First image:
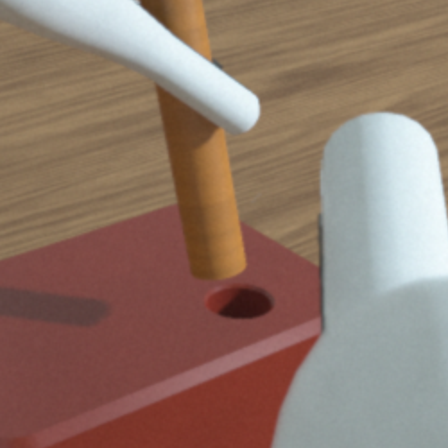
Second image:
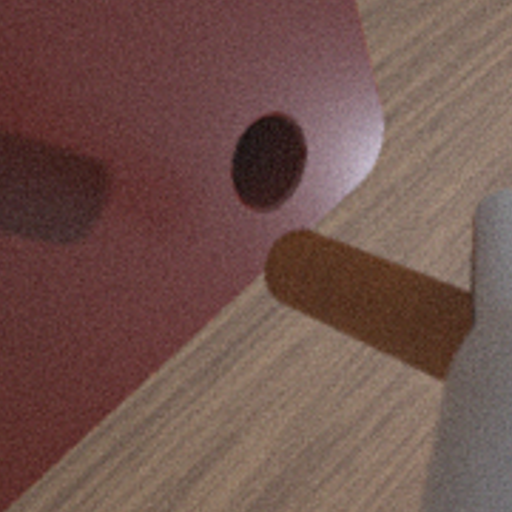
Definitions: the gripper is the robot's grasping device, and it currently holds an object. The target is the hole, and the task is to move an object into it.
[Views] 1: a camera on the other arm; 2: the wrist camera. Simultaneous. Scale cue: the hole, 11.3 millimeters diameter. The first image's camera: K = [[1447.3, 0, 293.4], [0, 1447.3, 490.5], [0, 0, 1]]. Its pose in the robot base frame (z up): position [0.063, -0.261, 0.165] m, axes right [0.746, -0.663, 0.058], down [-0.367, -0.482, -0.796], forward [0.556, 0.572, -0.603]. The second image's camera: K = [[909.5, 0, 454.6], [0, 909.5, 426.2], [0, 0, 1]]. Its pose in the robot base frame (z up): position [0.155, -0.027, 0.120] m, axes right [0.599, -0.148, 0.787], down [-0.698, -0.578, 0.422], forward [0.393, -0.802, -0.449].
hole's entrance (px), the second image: (270, 163)
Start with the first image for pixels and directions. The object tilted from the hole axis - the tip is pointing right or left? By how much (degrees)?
11° right
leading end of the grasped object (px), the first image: (218, 268)
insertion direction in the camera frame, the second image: [-0.79, -0.42, 0.45]
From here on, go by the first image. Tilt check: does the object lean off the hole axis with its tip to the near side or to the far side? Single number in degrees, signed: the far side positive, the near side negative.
-5
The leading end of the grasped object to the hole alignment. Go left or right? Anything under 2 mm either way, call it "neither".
right
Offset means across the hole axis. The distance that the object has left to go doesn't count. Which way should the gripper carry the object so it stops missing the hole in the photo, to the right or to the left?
It should carry it to the right.
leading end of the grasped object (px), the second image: (297, 267)
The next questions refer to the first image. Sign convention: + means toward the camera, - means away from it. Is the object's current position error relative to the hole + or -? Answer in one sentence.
The error is +.
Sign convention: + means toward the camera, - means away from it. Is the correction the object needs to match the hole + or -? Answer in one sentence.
The correction is -.
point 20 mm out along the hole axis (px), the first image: (243, 195)
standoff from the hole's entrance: 11.2 mm
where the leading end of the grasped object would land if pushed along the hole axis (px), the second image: (232, 236)
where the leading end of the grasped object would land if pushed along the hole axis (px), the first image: (216, 327)
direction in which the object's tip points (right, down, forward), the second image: [-0.69, -0.36, 0.63]
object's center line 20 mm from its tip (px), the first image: (197, 151)
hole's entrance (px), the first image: (239, 301)
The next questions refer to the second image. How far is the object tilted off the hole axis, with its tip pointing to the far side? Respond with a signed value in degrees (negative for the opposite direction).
12
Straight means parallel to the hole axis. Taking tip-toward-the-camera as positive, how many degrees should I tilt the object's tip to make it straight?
12 degrees
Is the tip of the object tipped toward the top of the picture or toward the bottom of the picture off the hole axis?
down
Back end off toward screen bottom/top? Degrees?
Toward screen top, 2°
